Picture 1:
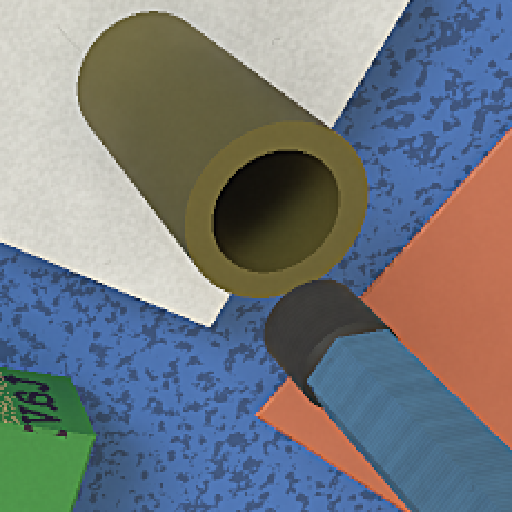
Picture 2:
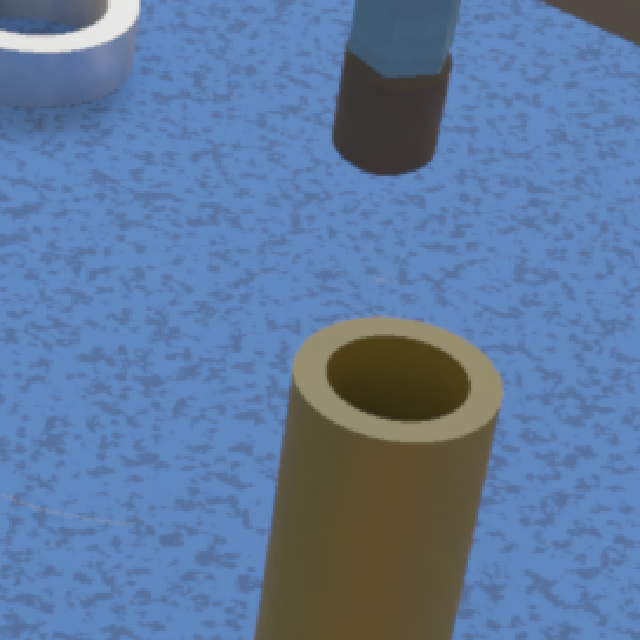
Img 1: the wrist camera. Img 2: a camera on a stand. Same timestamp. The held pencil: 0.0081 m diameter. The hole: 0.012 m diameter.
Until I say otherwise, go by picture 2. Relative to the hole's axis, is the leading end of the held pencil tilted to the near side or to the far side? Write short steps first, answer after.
If it were straight, the held pencil would be seen about 59° from end-on
It's seen about 50° from end-on
Its rear end leans 59 - 50 = 9° to the near side, so its leading end points to the far side
Answer: Far side
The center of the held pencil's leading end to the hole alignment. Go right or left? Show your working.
Leading end at (382, 150), hole at (398, 377)
Gap along the axis ≈ 20.9 mm
Pushed straight in, it lands at (347, 370)
Its miss has a component of 51.3 px left
Scale that way ≈ 12.22 px/mm
Offset = 51.3 / 12.22 = 4.2 mm
Answer: Right
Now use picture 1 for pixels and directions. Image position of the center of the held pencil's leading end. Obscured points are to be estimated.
(305, 318)
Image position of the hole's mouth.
(275, 212)
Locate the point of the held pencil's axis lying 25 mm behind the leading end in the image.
(445, 467)
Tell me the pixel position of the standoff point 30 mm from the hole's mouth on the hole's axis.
(383, 319)
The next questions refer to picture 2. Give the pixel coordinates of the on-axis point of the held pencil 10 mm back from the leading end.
(400, 46)
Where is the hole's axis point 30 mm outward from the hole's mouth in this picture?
(454, 53)
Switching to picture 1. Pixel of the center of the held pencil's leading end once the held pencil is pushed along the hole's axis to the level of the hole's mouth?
(241, 244)
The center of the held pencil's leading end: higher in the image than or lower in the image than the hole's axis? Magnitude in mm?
Lower, 3.2 mm
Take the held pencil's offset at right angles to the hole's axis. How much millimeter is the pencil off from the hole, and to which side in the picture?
2.7 mm to the left
